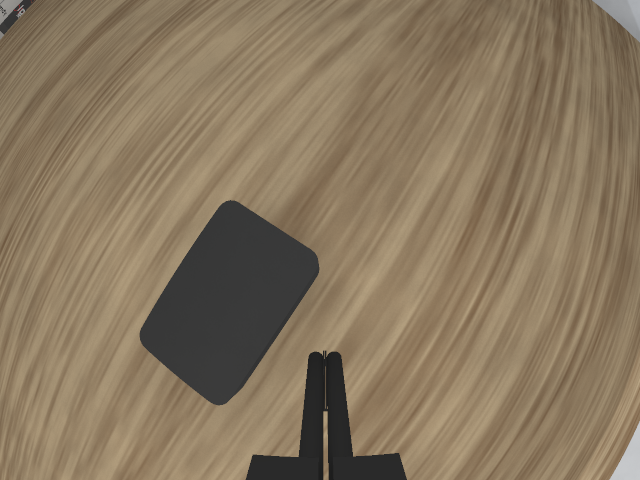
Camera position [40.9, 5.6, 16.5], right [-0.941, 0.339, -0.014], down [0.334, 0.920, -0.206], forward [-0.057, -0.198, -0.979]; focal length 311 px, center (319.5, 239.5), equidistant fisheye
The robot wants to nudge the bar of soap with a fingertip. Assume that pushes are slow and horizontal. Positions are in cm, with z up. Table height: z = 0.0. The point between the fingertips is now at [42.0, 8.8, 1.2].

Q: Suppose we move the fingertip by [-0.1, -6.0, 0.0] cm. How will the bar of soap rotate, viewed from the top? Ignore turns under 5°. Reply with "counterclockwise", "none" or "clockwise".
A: counterclockwise

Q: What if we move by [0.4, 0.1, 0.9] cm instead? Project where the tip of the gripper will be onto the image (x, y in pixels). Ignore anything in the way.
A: [317, 379]

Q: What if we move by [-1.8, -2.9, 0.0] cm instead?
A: [340, 302]

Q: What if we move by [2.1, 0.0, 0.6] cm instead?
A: [282, 386]

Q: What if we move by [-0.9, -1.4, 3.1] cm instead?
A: [333, 346]

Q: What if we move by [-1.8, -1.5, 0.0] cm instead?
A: [348, 330]

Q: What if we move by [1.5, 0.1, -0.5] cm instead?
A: [297, 379]

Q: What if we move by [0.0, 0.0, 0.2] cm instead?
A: [325, 371]
